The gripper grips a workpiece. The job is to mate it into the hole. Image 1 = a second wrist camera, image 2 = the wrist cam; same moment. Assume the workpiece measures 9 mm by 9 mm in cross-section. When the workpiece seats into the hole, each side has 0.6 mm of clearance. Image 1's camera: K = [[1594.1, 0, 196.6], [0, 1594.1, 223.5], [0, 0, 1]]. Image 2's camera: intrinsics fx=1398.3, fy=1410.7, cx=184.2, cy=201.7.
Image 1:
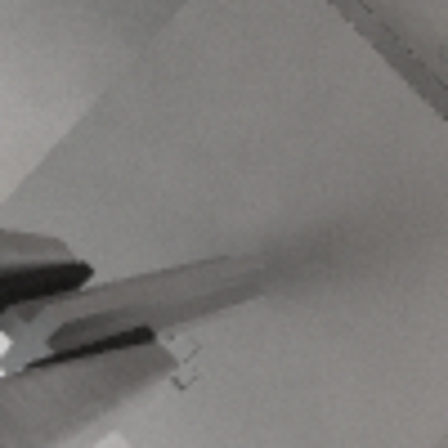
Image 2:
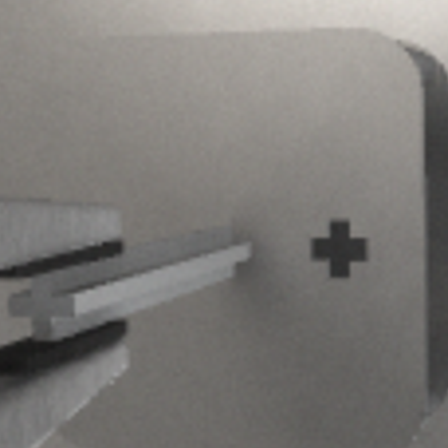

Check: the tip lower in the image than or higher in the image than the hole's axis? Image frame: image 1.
Higher
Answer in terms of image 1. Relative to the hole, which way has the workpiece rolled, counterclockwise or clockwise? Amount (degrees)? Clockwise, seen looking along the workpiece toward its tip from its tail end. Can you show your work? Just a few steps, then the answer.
Across its tip, its midline runs from (220, 260) to (260, 300)
Matched to the hole, that would run from (220, 259) to (259, 301)
So it's rolled about 2° counterclockwise
Final answer: Counterclockwise, 2 degrees
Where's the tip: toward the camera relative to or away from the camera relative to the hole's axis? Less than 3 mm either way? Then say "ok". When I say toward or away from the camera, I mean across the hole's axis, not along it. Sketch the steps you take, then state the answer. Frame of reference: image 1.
Image 1: tip at (239, 280), hole at (168, 359)
Image 2: tip at (225, 250), hole at (338, 249)
Let g be the gap along the axis, d the offset away from image 1's camera, and s the offset downward in image 1
s ≈ -8.1 mm
In image 1 it looks -14.9 mm out along the axis: 0.36 g + 0.93 d + 0.04 s = -14.9
In image 2 it looks 18.8 mm out along the axis: 0.23 g - 0.68 d - 0.7 s = 18.8
Solving: g = 5.0 mm, d = -17.6 mm
Final answer: Toward
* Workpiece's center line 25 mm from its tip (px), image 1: (188, 295)
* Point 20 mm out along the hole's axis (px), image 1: (124, 376)
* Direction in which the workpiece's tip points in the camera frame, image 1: [0.32, -0.05, 0.95]
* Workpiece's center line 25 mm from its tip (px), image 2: (180, 264)
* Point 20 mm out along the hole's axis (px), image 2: (311, 259)
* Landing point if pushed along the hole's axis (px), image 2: (233, 248)
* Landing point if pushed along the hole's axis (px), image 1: (249, 277)
